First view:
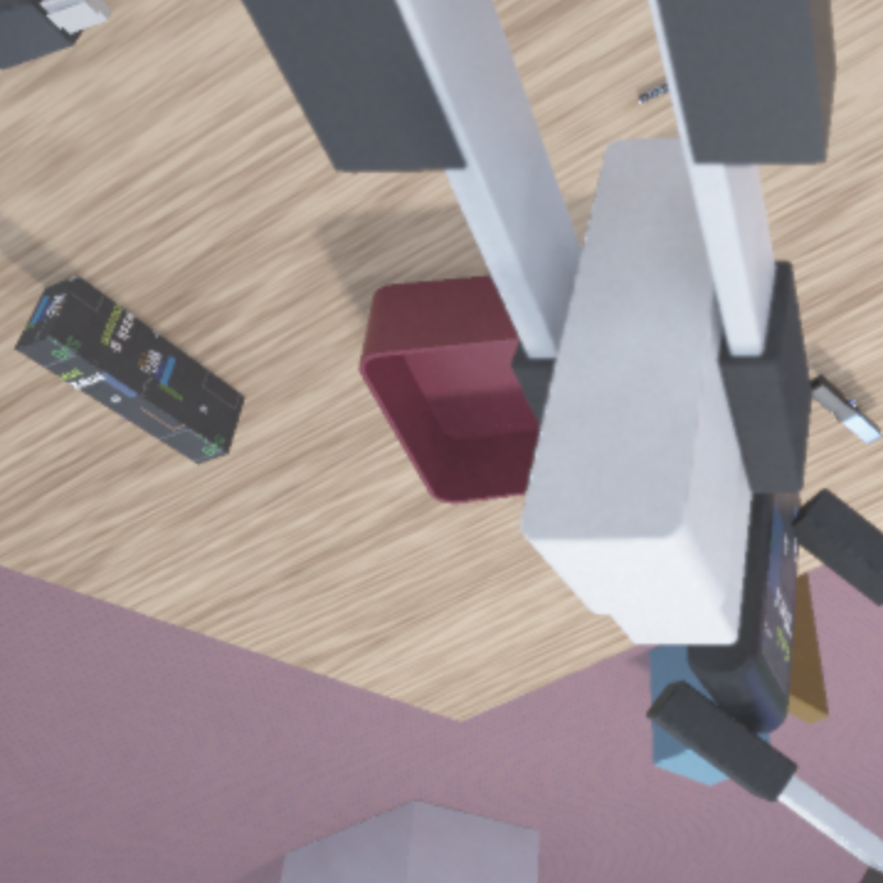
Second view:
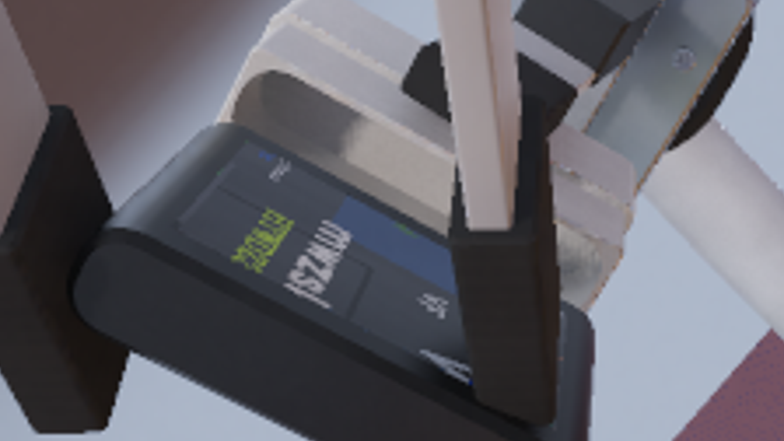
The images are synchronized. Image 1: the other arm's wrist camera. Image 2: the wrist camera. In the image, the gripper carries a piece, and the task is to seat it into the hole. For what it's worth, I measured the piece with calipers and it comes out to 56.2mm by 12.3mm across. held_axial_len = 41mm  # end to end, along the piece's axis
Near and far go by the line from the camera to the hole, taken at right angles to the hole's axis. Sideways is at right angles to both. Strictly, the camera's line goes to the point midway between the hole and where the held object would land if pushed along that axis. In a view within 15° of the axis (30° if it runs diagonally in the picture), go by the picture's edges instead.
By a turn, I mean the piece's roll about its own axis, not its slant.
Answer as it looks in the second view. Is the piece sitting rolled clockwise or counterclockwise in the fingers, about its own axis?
Clockwise

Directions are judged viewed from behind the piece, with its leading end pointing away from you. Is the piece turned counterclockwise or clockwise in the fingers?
Clockwise

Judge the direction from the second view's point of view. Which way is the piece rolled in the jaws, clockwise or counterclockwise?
Clockwise

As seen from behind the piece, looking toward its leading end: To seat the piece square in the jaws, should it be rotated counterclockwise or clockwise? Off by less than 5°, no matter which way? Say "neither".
Counterclockwise
